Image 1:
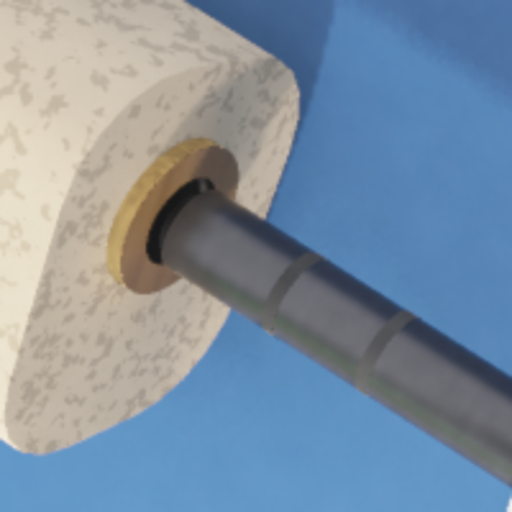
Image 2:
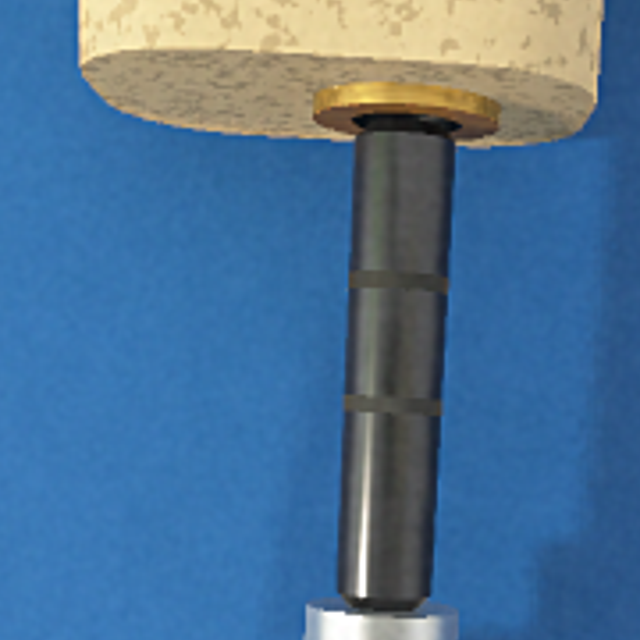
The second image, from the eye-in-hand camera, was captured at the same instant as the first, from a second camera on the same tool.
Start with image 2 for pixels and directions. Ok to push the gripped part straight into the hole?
Yes. It's lined up and straight, so guide it straight in.
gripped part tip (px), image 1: (182, 222)
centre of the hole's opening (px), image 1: (181, 221)
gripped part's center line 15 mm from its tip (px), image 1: (365, 338)
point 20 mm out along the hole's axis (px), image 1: (424, 375)
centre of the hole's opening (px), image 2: (406, 123)
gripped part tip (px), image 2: (406, 125)
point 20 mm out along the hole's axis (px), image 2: (392, 450)
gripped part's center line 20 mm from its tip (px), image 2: (390, 452)
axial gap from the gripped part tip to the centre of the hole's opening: 0 mm
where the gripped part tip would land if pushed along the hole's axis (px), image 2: (406, 123)
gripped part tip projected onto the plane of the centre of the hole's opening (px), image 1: (180, 221)
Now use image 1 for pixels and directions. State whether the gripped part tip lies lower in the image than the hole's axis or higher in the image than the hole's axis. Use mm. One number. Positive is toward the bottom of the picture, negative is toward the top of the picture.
0
